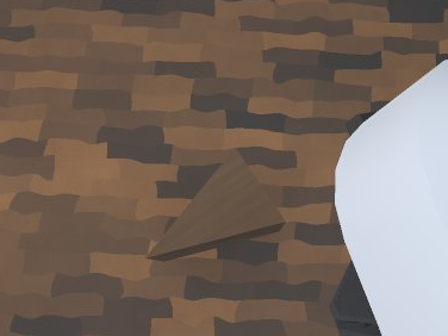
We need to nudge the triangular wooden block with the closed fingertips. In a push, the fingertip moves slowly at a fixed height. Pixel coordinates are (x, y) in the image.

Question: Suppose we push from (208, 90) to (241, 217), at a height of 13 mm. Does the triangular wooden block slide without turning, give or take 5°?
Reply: No

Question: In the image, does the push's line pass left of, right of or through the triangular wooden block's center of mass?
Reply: Right of it

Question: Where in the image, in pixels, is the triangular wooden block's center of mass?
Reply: (225, 214)

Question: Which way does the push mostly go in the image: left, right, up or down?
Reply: down
